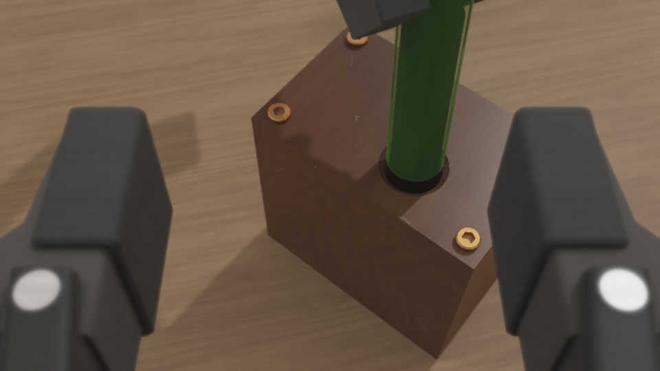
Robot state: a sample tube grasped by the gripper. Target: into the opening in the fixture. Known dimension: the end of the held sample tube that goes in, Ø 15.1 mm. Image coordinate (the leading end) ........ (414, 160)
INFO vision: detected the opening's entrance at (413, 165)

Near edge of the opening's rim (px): (409, 190)
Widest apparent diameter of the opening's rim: 59 px
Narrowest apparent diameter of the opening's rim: 49 px
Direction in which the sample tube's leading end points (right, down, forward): [0.02, 0.56, 0.83]
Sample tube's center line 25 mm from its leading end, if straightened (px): (425, 101)
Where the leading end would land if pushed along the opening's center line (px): (413, 165)

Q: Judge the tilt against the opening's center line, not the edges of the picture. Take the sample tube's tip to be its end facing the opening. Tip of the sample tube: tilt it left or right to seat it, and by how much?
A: Left by 2°

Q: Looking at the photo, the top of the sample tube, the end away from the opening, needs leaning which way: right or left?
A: right

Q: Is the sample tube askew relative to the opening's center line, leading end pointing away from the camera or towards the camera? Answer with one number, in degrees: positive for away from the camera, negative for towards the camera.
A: -3
